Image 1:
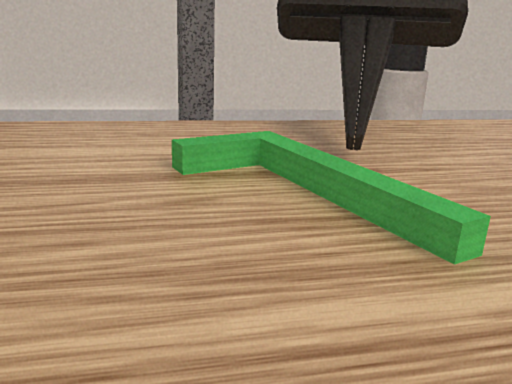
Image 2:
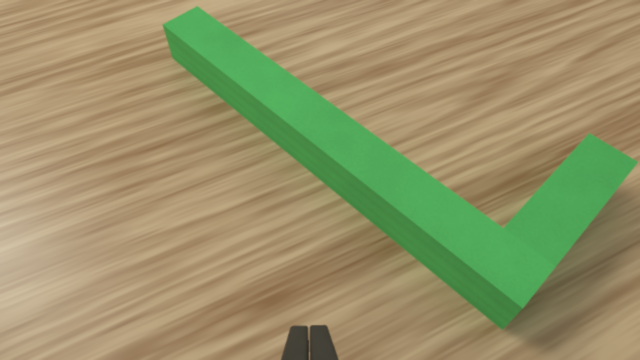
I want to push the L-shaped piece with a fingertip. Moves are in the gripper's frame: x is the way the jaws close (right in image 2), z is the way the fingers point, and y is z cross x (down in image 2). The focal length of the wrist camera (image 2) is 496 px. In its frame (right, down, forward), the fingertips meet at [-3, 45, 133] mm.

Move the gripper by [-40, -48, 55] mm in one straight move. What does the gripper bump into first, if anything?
Nothing
